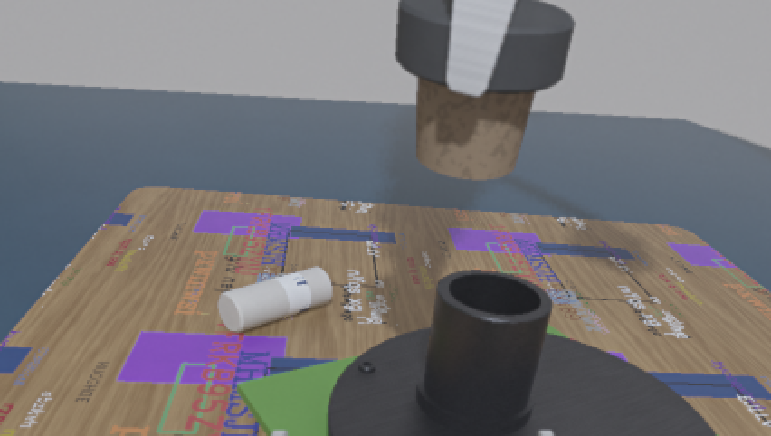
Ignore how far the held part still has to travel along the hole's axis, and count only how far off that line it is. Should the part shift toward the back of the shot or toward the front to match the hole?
Toward the back

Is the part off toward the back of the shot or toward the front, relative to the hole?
Toward the front

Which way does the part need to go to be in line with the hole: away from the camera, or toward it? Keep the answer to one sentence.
It needs to go away from the camera.

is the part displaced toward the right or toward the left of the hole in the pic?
toward the left

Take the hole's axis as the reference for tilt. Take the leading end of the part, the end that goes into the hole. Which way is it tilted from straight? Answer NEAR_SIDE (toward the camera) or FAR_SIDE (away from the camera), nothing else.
FAR_SIDE

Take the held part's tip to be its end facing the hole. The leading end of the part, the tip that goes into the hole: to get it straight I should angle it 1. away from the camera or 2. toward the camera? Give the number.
2
